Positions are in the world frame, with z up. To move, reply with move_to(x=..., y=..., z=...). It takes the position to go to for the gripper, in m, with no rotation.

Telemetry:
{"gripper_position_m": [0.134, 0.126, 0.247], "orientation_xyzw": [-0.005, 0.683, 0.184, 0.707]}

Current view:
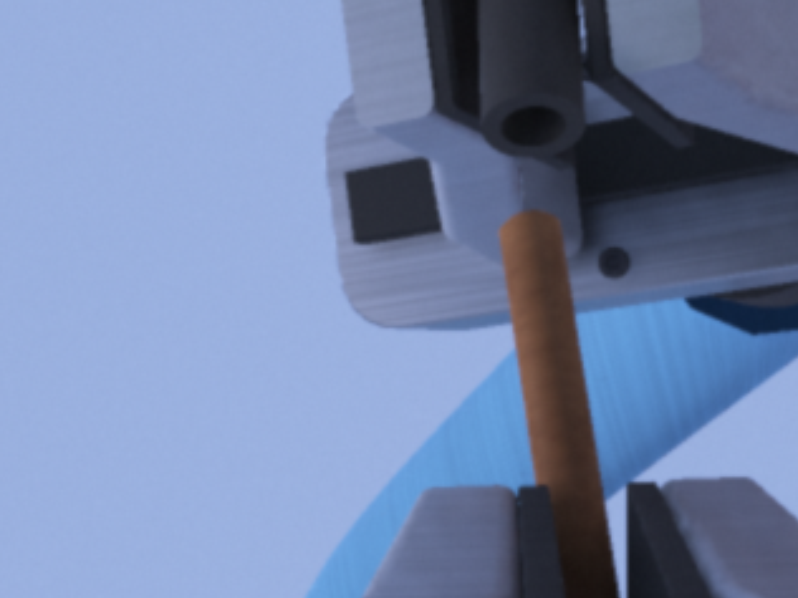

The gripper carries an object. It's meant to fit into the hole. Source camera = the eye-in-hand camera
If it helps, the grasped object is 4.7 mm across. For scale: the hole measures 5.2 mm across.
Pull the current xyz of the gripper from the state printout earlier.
[0.134, 0.126, 0.247]
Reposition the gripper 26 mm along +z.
move_to(x=0.134, y=0.126, z=0.273)
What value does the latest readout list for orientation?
[-0.005, 0.683, 0.184, 0.707]
